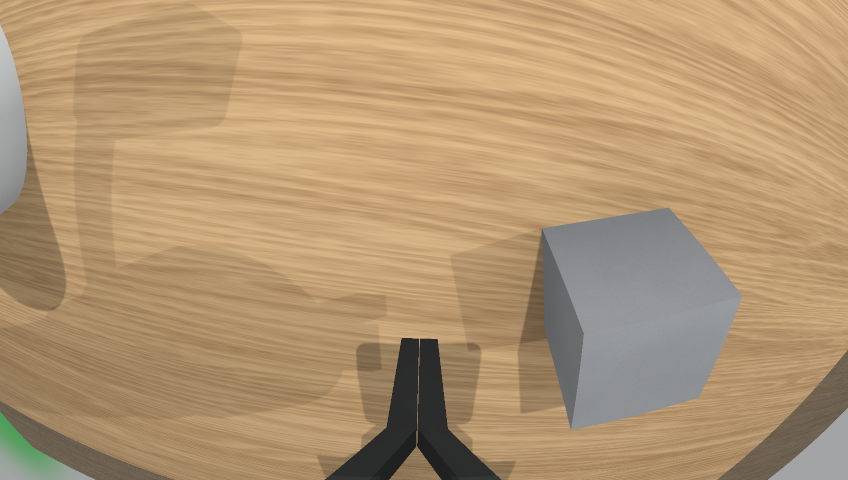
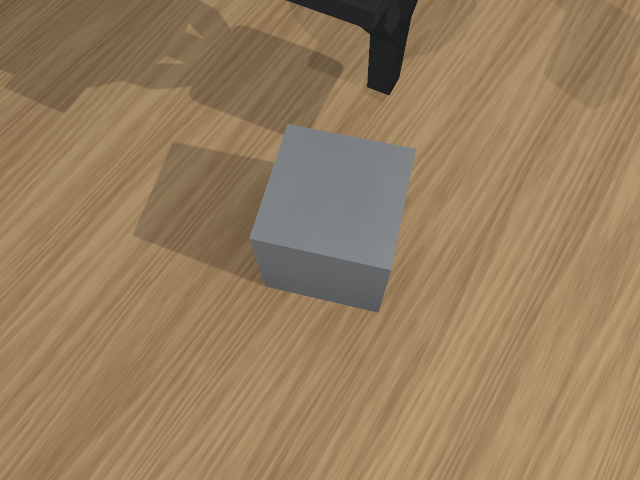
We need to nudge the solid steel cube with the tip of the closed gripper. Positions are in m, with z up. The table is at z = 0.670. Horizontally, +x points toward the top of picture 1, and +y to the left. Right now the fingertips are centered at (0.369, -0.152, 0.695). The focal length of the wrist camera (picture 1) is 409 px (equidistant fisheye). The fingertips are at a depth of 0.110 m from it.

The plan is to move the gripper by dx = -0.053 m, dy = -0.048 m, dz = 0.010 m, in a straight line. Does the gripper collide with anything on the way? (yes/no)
no

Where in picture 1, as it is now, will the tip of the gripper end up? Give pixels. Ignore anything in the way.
(550, 459)

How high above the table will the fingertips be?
0.035 m

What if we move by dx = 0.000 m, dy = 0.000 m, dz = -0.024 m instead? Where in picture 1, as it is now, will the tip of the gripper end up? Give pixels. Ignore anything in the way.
(420, 293)

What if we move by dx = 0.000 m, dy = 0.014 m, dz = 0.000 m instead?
(367, 348)

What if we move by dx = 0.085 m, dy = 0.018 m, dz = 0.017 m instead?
(282, 19)

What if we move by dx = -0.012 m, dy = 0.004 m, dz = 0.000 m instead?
(405, 375)
